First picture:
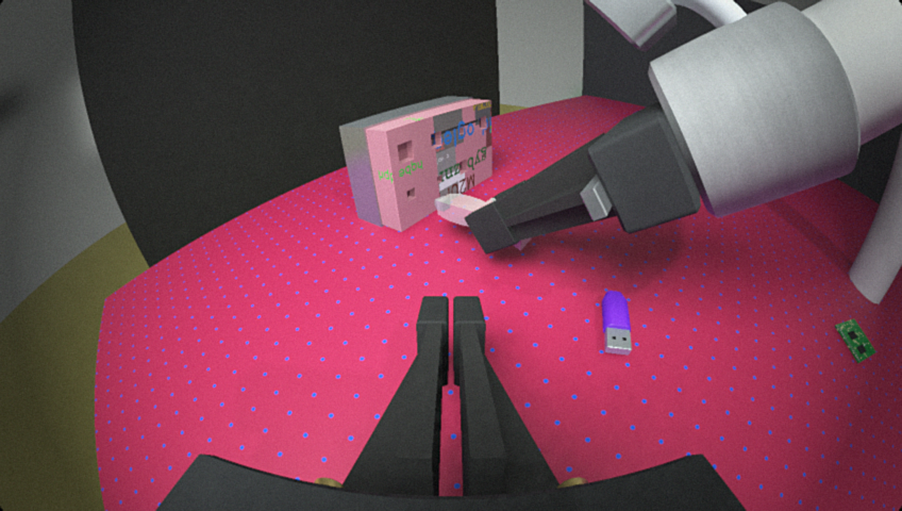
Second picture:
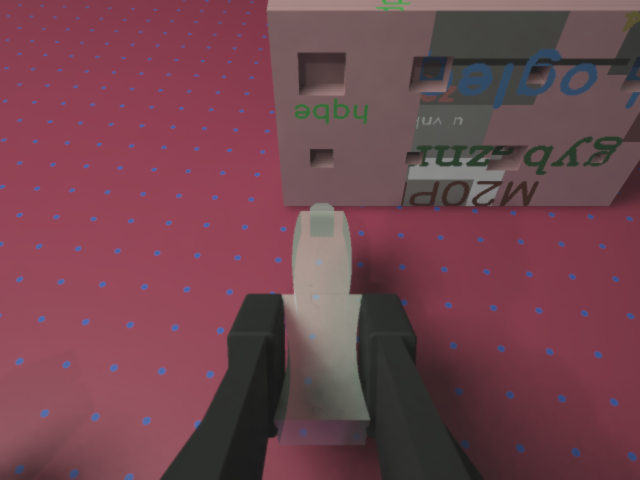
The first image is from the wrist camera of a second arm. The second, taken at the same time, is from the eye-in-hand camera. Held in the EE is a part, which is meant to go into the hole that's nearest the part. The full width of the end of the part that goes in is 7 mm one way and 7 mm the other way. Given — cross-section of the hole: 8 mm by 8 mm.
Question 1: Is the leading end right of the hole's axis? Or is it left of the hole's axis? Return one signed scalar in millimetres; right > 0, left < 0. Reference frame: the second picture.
0.0
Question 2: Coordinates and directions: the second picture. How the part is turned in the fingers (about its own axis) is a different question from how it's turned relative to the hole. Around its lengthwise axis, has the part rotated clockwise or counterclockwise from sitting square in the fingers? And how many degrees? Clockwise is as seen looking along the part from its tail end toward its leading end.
0°
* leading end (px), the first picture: [436, 201]
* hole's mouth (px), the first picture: [411, 194]
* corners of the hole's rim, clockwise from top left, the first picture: [406, 191], [414, 187], [415, 197], [408, 201]
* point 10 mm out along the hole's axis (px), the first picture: [421, 197]
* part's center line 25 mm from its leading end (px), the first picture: [467, 210]
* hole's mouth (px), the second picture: [321, 158]
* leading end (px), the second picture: [321, 207]
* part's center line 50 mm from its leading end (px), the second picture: [321, 358]
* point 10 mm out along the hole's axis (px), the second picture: [321, 178]
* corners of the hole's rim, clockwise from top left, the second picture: [309, 149], [333, 149], [333, 167], [310, 167]
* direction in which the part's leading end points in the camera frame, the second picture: [0.00, -0.76, 0.65]
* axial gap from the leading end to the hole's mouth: 22.9 mm
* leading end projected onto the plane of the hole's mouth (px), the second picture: [321, 158]
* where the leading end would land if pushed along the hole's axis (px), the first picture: [411, 194]
